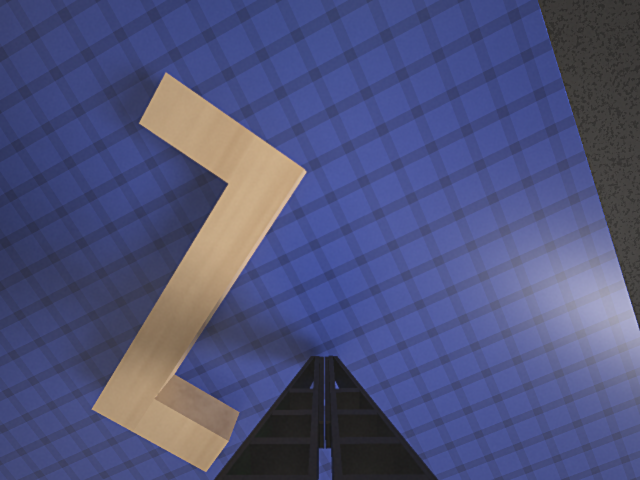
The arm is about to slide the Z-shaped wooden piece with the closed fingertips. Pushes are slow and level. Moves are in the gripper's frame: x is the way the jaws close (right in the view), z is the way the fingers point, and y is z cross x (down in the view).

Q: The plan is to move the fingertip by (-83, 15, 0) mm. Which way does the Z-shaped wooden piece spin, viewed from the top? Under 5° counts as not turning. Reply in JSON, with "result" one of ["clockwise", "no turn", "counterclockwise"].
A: {"result": "clockwise"}

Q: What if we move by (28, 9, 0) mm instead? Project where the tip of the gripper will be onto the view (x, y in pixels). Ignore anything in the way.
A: (392, 384)
